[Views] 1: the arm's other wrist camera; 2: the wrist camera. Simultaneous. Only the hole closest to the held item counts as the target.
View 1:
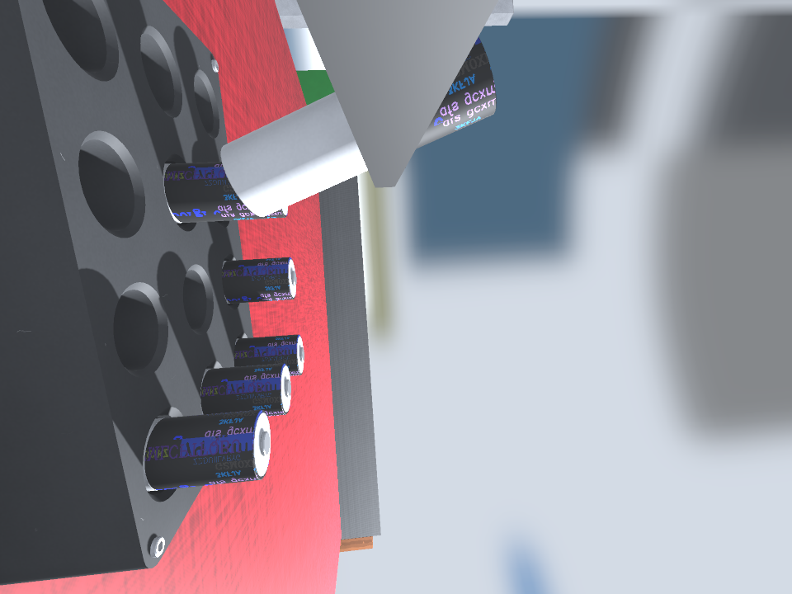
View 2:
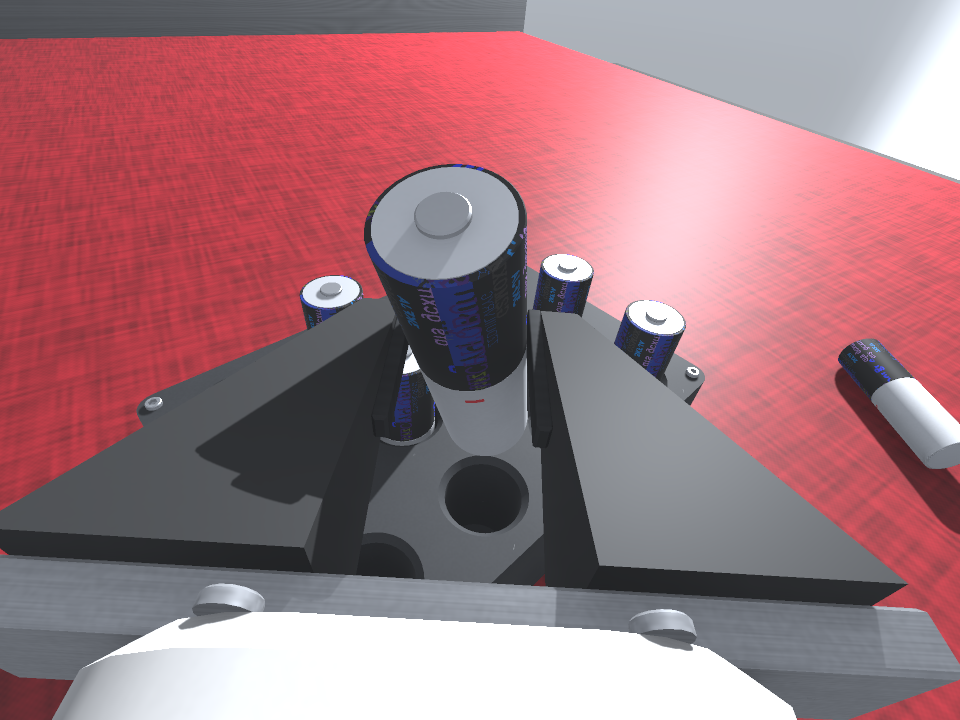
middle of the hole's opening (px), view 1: (116, 186)
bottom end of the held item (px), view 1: (244, 182)
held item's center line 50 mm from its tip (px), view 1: (409, 106)
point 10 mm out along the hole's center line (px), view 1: (155, 184)
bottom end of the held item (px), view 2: (486, 416)
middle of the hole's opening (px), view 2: (483, 493)
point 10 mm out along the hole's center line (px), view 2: (486, 474)
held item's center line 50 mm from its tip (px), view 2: (463, 307)
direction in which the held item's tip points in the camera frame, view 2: [0.09, 0.46, 0.88]
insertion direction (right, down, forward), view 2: [-0.07, 0.73, 0.68]
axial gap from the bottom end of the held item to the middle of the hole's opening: 32.8 mm
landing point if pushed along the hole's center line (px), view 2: (477, 486)
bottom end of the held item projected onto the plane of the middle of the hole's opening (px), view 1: (122, 187)

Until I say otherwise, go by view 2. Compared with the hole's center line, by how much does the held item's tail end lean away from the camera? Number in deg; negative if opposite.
-20.4

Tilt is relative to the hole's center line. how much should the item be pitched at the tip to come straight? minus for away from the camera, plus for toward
+20.4°

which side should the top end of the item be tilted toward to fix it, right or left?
right

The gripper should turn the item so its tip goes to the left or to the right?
So the tip goes to the left.

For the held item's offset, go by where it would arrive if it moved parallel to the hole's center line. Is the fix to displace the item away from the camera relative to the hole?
No

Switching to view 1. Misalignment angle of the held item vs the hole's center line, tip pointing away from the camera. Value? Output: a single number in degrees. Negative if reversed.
6.5

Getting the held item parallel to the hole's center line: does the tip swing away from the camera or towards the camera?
towards
